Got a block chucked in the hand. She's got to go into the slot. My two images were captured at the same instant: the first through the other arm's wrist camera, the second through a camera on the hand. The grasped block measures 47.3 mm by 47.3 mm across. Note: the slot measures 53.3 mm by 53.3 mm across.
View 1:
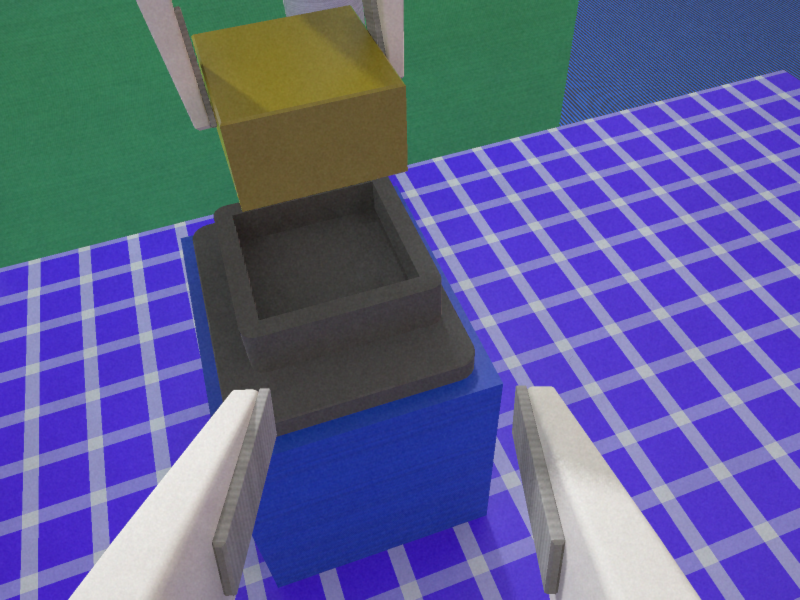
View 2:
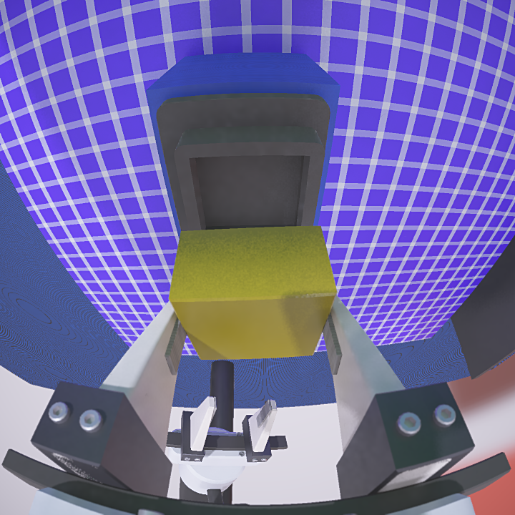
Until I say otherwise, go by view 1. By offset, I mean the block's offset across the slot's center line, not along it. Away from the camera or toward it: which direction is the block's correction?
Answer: Away from the camera.
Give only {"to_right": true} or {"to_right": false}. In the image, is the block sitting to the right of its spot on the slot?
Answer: {"to_right": true}
